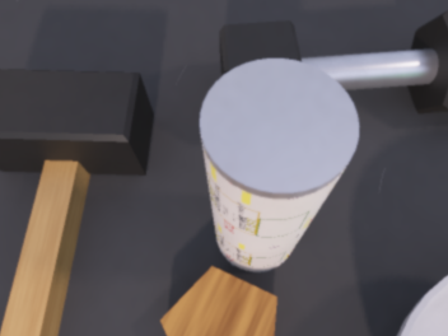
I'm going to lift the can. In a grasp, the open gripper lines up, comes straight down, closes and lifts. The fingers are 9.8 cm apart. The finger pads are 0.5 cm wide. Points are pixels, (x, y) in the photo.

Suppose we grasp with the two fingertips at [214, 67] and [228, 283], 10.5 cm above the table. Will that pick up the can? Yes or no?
No
